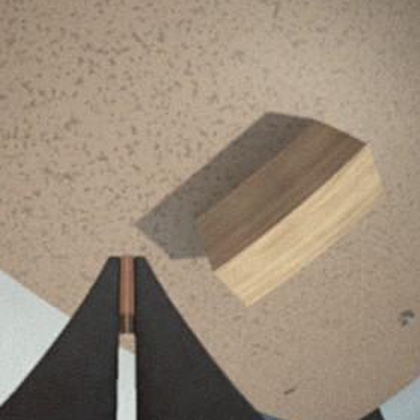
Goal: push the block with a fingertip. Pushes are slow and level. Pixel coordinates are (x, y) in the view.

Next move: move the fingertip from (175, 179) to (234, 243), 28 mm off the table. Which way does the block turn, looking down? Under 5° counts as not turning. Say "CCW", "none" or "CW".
CCW
